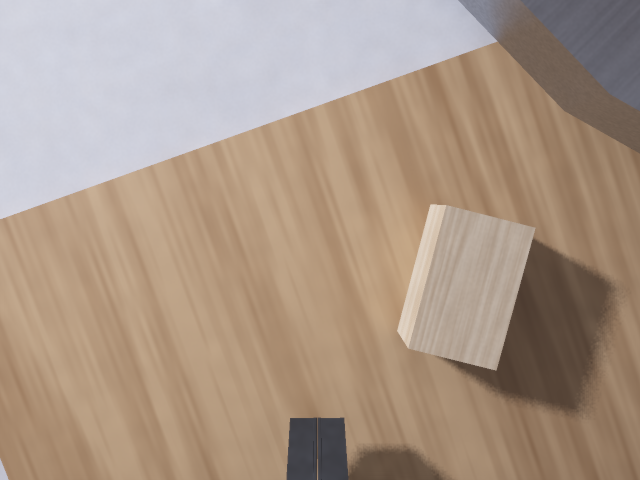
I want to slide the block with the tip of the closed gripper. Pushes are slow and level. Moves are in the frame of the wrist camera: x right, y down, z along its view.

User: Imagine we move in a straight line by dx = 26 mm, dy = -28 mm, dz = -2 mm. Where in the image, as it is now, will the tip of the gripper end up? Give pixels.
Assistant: (428, 323)

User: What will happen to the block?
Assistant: It slides along with almost no turn.

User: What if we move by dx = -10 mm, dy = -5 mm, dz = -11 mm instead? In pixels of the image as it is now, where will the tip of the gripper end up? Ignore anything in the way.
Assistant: (269, 433)
